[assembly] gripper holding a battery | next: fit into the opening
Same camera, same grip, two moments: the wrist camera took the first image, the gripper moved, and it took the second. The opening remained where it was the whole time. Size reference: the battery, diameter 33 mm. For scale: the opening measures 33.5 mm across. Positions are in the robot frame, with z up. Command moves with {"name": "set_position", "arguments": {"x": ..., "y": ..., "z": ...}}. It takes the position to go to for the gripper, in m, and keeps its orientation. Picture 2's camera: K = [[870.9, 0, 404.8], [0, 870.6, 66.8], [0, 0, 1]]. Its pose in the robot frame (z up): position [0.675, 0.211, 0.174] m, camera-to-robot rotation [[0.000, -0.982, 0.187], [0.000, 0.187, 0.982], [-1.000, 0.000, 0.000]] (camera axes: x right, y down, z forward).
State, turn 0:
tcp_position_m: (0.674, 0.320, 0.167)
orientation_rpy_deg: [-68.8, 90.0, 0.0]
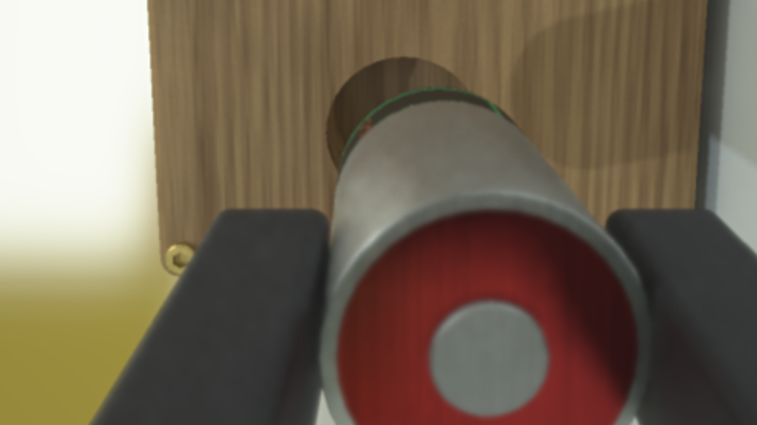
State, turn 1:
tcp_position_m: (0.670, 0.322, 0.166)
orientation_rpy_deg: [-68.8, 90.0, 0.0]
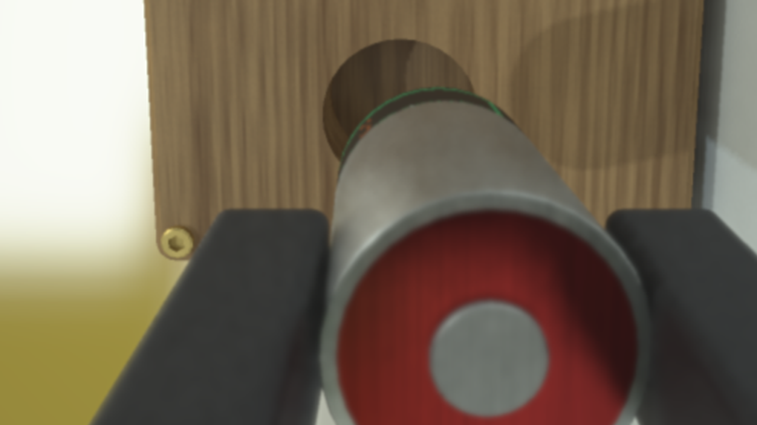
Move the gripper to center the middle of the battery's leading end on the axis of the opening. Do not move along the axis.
{"name": "set_position", "arguments": {"x": 0.671, "y": 0.321, "z": 0.172}}
